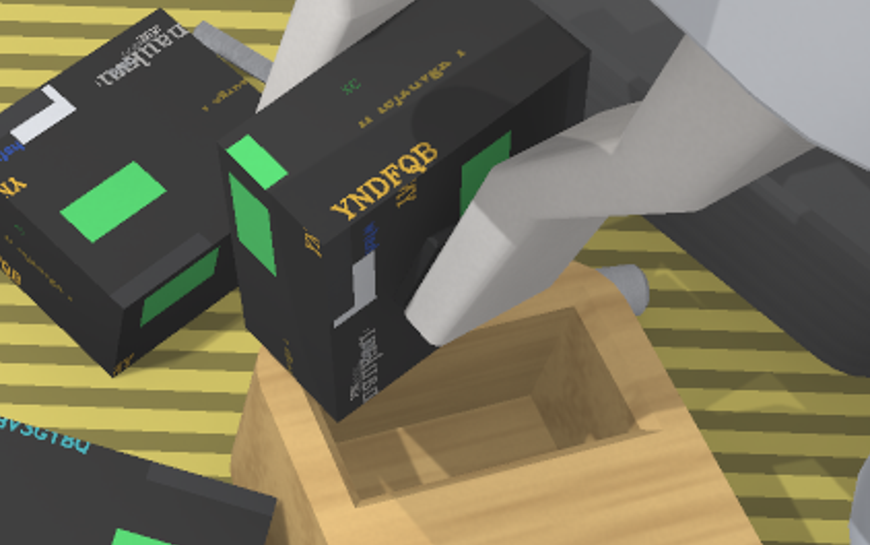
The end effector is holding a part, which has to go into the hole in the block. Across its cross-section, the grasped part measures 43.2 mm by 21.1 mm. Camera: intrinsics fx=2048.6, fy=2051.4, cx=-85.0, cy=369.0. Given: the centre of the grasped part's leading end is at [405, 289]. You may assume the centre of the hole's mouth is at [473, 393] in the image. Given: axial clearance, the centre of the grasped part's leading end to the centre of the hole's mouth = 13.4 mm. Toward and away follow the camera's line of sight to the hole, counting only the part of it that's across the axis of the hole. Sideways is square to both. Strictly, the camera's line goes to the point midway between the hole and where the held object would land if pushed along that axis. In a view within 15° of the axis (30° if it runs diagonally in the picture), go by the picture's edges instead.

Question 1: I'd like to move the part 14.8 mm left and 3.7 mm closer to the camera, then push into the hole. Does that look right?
Not yet. That move goes the wrong way. Swing the part's back end 10 deg right and 8 deg farther from the camera, pivoting on its leading end. Twist it 18 deg clockwise, as seen from its back end. Shift the part 14.8 mm right and 3.7 mm closer to the camera. Then slide it straight in.
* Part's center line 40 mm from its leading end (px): [402, 135]
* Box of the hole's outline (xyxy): [305, 298, 644, 493]
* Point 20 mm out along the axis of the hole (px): [506, 320]
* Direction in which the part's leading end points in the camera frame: [0.21, 0.47, 0.85]
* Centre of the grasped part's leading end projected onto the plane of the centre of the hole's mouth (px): [387, 339]
